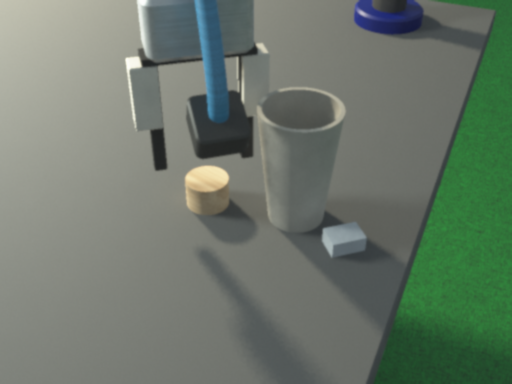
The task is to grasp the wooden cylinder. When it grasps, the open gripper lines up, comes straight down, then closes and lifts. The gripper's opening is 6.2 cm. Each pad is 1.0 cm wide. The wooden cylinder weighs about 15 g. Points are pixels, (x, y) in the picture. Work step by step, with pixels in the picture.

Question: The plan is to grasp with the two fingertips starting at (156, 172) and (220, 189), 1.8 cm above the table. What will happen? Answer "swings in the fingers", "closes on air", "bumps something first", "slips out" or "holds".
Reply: Way in: a finger hits the wooden cylinder at (223, 181).
Answer: bumps something first
